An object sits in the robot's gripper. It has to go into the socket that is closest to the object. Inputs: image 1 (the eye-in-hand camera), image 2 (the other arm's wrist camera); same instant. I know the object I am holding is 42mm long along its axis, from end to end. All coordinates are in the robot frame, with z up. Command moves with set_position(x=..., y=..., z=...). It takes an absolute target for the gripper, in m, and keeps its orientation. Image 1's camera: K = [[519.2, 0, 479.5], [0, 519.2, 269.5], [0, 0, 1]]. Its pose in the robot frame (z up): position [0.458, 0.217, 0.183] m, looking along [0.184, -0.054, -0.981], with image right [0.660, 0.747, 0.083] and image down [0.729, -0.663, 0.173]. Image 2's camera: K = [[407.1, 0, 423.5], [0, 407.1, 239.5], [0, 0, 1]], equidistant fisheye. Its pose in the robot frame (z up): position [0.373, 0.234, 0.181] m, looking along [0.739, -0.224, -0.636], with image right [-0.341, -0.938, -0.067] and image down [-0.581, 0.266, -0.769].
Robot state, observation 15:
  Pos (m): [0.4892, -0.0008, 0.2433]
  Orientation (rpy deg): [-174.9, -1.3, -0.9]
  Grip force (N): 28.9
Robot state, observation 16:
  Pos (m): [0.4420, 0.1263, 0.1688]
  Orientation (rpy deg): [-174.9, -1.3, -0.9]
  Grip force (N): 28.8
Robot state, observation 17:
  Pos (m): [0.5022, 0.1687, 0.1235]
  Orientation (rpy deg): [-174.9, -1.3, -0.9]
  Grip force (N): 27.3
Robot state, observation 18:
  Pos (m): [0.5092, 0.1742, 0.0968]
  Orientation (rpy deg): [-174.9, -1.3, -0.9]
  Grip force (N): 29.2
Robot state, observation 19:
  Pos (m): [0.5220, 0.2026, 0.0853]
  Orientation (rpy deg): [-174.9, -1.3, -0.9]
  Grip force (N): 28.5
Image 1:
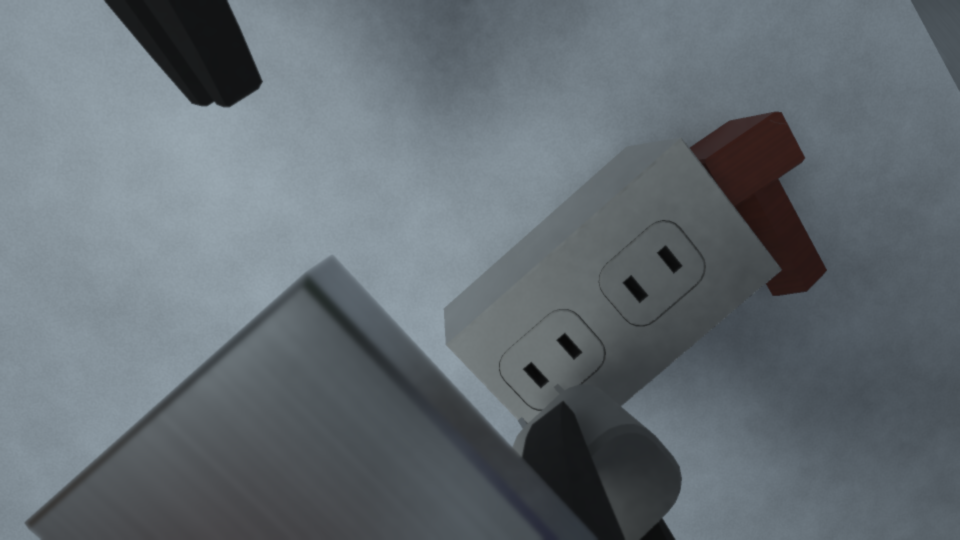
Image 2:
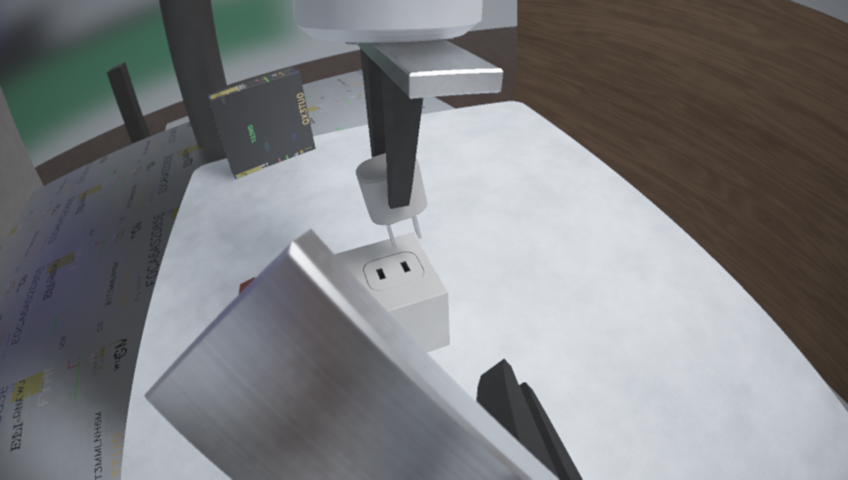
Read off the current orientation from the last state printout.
[-174.9, -1.3, -0.9]
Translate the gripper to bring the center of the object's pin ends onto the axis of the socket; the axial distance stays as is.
set_position(x=0.5194, y=0.2118, z=0.0853)
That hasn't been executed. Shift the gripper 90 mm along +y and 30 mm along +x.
set_position(x=0.5520, y=0.2926, z=0.0853)
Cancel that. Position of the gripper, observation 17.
[0.5022, 0.1687, 0.1235]
